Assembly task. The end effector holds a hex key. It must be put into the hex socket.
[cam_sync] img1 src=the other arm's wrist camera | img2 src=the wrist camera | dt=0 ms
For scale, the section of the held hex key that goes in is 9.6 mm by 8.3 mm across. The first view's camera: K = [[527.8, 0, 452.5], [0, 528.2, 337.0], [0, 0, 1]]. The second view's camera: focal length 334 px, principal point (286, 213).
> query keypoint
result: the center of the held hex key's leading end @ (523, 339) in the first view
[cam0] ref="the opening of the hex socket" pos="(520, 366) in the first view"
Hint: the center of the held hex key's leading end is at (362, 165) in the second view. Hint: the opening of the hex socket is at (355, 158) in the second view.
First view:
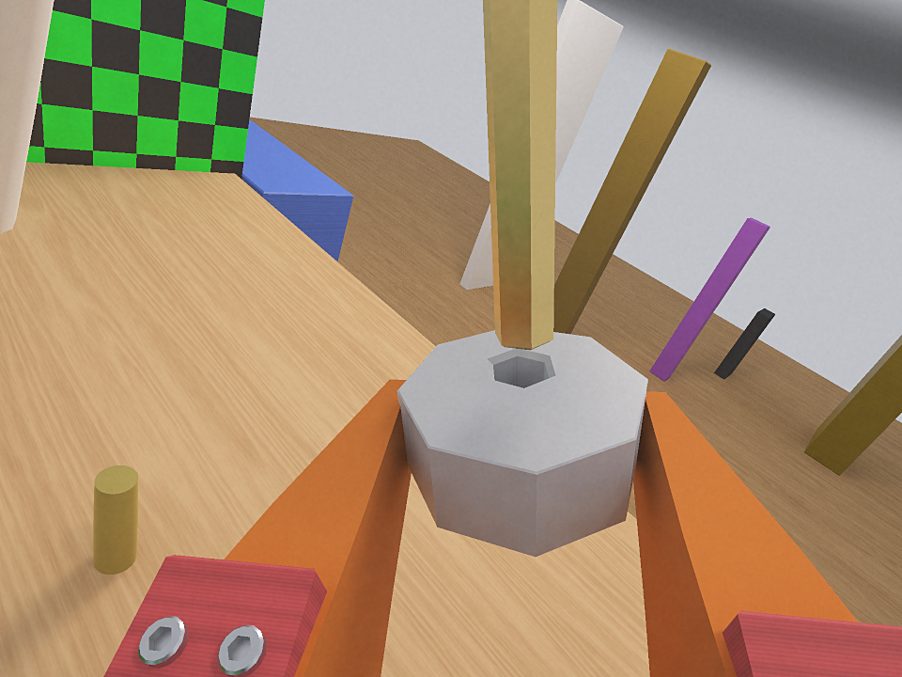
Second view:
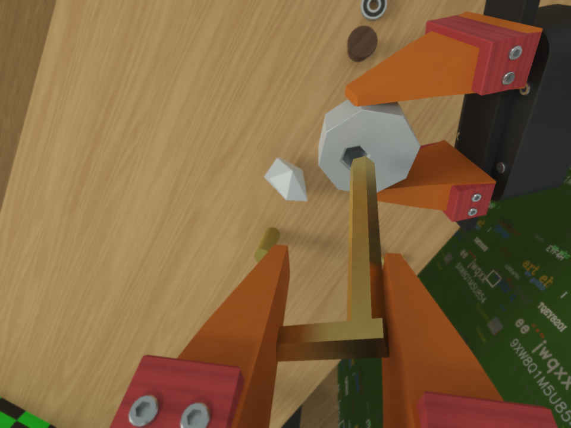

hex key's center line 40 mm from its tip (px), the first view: (519, 57)
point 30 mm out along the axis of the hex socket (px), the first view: (519, 188)
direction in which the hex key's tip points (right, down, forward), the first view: [0.07, 0.91, 0.41]
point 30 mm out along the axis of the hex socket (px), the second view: (362, 205)
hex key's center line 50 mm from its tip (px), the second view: (364, 267)
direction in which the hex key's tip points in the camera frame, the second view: [0.15, -0.67, 0.72]
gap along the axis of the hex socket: 6.6 mm
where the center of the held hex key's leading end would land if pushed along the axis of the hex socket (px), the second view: (360, 156)
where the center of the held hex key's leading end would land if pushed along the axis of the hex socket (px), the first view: (523, 374)
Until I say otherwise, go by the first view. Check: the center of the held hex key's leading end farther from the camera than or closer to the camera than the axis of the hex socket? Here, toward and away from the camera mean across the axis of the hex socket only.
closer
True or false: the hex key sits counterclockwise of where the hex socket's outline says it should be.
True.
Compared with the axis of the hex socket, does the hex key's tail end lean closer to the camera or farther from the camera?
farther
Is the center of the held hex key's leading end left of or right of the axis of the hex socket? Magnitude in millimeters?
right, 0.6 mm
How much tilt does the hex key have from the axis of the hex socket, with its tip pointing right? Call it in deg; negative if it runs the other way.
0.6
